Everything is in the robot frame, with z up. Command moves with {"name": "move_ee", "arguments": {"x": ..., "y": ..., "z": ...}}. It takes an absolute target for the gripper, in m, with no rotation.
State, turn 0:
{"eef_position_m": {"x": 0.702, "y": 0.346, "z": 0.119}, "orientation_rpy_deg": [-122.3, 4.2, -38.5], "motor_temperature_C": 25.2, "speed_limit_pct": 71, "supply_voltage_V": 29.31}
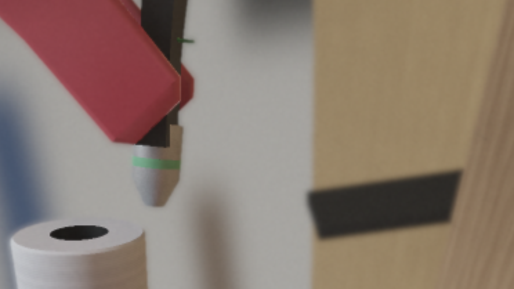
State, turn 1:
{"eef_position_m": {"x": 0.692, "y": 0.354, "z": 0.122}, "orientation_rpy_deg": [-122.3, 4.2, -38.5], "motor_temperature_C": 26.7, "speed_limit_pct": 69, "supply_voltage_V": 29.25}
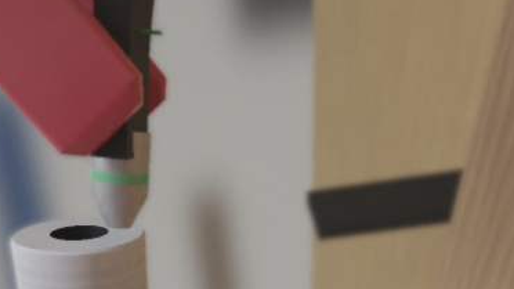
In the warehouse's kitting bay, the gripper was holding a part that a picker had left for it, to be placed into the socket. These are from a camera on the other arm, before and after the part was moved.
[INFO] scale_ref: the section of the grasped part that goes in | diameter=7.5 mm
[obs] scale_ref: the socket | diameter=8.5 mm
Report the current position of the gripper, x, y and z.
{"x": 0.692, "y": 0.354, "z": 0.122}
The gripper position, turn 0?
{"x": 0.702, "y": 0.346, "z": 0.119}
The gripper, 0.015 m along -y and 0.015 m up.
{"name": "move_ee", "arguments": {"x": 0.692, "y": 0.339, "z": 0.137}}
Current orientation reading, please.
[-122.3, 4.2, -38.5]
